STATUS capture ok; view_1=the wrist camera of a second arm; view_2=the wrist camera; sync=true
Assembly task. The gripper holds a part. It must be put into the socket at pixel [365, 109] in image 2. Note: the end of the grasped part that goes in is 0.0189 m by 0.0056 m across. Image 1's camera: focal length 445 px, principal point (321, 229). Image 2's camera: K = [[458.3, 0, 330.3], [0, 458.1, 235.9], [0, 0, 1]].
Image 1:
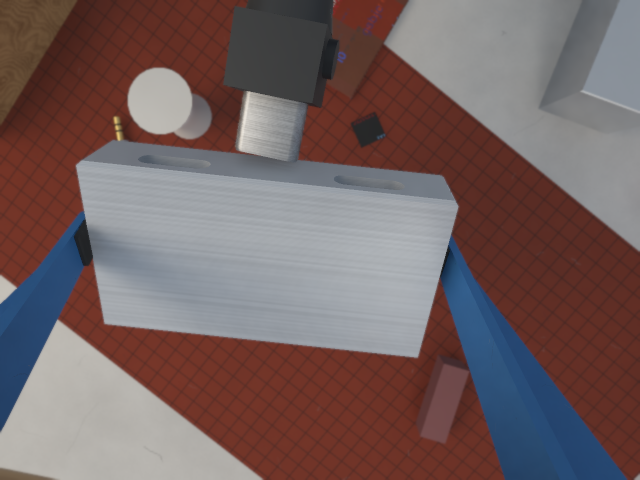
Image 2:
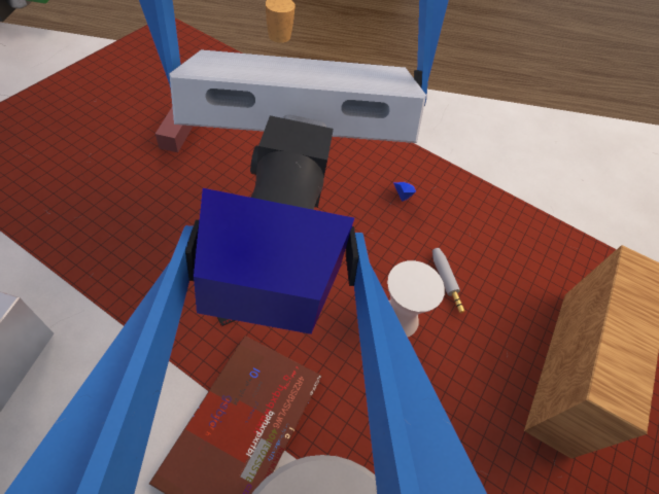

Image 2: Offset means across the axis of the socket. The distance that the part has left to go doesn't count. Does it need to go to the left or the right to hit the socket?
right

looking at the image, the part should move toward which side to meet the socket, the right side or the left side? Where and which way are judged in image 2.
the right side

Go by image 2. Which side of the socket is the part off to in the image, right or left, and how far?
Left, 25.4 mm

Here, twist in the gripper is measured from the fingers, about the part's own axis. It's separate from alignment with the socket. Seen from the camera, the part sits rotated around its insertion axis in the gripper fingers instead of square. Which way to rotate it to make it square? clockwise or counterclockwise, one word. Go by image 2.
counterclockwise

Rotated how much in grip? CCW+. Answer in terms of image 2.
-4°

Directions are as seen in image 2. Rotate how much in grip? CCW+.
+4°

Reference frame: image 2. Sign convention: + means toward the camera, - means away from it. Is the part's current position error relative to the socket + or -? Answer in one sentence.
The error is -.

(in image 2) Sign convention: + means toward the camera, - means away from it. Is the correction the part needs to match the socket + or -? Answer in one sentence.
The correction is +.

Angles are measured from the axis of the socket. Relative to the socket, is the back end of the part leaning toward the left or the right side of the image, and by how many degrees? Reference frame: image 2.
Toward the left side, 8 degrees

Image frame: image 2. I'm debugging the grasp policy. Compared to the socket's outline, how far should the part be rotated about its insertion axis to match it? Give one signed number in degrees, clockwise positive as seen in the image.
-5°

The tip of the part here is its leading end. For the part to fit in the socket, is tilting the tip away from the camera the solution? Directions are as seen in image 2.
Yes
